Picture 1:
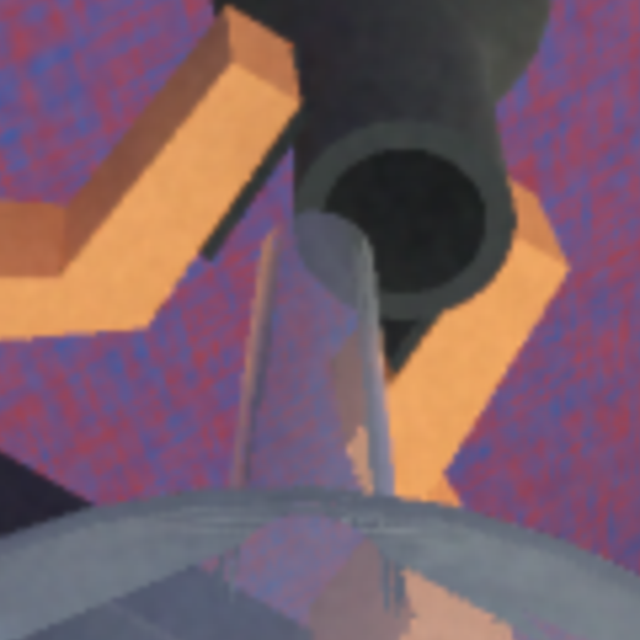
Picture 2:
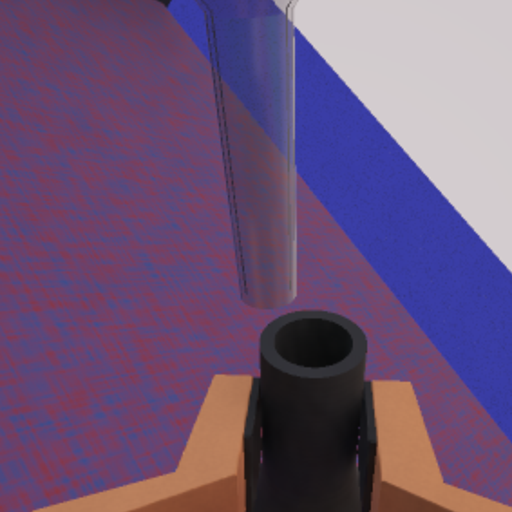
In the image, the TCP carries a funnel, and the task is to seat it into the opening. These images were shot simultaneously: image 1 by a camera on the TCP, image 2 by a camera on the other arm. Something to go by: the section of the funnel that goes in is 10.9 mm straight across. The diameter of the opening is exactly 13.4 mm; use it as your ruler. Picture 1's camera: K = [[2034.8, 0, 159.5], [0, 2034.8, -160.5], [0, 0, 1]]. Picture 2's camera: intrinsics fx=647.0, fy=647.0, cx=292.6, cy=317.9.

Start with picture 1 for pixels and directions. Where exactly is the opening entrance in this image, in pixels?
(404, 221)

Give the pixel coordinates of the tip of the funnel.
(316, 263)

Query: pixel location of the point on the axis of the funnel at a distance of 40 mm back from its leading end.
(309, 579)

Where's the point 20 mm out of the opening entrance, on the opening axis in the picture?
(417, 356)

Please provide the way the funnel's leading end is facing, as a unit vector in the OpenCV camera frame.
[0.08, -0.26, 0.96]

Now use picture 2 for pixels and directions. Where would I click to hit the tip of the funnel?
(268, 293)

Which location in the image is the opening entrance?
(313, 341)

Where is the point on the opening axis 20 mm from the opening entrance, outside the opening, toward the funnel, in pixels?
(316, 237)

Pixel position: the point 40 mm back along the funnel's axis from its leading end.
(249, 14)

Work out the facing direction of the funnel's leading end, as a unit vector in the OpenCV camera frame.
[0.04, 0.82, 0.57]

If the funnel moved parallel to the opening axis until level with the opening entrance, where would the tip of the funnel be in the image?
(269, 348)

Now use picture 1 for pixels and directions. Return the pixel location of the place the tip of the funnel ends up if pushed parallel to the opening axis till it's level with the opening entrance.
(315, 196)

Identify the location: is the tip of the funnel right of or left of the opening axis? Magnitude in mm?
left, 7.1 mm

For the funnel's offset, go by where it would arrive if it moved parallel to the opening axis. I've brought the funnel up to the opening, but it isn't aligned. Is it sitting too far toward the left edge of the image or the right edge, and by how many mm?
The left edge, 7.1 mm

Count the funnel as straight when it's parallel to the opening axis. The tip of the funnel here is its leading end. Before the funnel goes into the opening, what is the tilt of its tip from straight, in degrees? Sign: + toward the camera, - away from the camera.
-3°

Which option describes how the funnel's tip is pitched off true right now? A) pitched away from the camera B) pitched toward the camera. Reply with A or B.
A

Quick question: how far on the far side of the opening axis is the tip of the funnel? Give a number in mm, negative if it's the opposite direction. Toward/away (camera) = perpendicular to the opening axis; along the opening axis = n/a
-2.7

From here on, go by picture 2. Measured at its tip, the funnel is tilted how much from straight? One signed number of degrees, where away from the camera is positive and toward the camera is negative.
-2°

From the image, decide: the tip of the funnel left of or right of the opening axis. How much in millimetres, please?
left, 7.3 mm
